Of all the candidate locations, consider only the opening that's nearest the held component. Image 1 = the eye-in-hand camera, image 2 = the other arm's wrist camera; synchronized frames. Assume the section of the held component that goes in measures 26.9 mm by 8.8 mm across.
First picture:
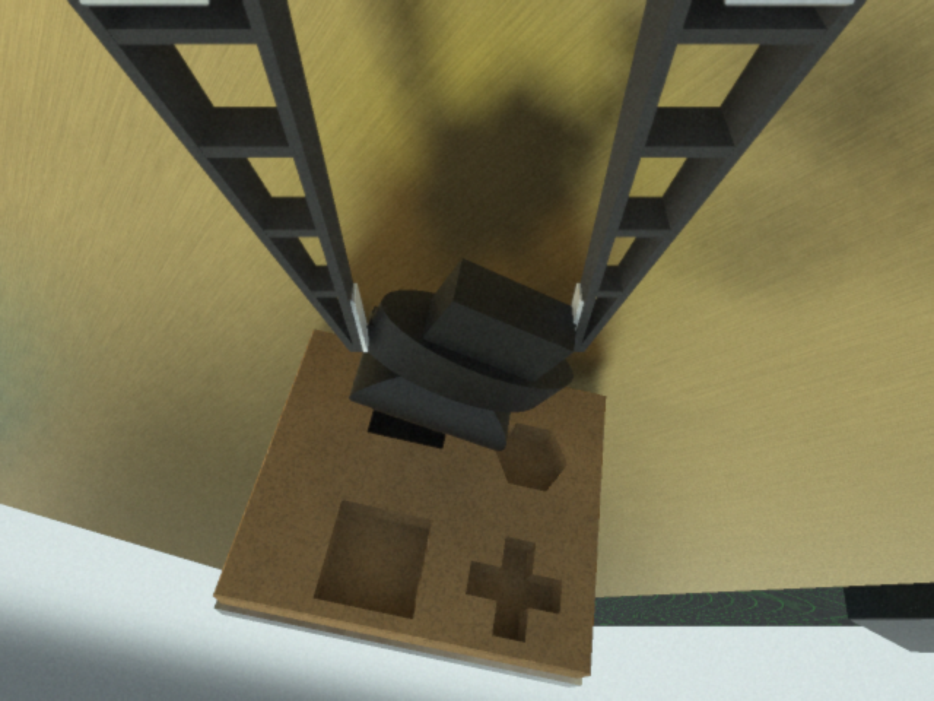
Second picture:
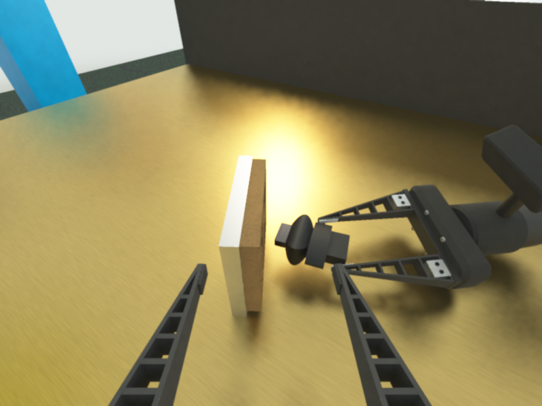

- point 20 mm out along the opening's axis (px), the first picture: [411, 404]
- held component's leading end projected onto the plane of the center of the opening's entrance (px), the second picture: [264, 233]
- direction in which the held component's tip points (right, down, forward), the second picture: [-0.95, -0.21, 0.24]
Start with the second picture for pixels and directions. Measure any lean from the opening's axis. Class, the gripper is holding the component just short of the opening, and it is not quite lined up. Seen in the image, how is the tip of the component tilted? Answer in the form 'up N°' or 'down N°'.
up 12°
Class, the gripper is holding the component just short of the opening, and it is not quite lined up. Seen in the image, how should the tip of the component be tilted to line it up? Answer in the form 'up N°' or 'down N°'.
down 12°
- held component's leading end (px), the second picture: [277, 233]
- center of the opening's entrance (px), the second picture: [264, 232]
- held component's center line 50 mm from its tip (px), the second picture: [323, 244]
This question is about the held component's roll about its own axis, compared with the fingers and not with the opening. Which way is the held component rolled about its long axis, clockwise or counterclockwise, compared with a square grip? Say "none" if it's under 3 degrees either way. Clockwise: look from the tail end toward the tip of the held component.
clockwise
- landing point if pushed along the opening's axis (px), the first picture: [408, 427]
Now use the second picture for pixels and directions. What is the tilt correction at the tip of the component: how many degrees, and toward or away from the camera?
12° toward the camera
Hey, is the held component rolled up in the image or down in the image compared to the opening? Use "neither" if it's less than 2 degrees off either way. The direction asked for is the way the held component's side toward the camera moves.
neither
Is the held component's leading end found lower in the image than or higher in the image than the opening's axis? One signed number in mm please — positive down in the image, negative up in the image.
0.2
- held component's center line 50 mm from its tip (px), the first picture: [474, 348]
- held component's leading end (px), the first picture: [410, 410]
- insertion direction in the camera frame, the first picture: [-0.15, 0.51, 0.85]
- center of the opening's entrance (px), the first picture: [407, 428]
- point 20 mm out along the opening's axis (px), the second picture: [283, 233]
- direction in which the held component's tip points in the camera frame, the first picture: [-0.42, 0.42, 0.80]
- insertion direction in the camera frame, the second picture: [-1.00, -0.03, 0.02]
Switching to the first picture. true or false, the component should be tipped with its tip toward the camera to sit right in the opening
true
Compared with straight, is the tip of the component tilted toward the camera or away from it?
The tip is tilted 2° away from the camera.
